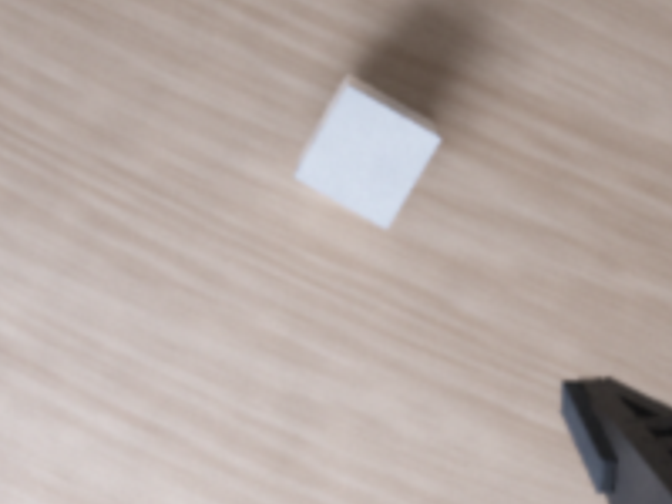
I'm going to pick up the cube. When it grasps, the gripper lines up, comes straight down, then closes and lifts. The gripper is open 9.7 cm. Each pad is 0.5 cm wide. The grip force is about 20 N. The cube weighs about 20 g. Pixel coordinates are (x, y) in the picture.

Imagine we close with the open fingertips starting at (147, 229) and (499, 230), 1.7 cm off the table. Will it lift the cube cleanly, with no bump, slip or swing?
No
